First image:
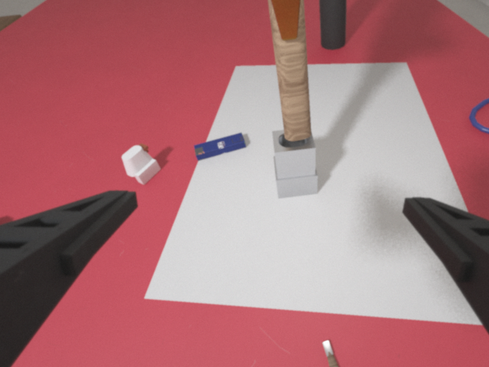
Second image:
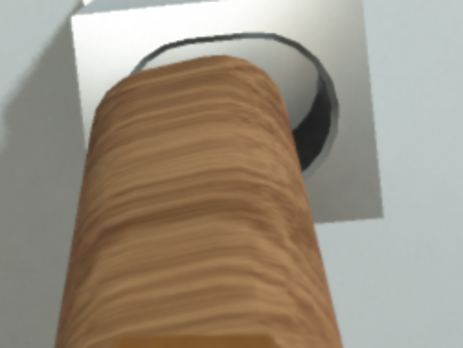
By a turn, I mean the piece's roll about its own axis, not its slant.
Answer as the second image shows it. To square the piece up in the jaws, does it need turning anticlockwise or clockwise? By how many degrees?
Clockwise, 12°

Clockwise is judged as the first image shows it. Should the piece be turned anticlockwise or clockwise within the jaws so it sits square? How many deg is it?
Clockwise, 12°
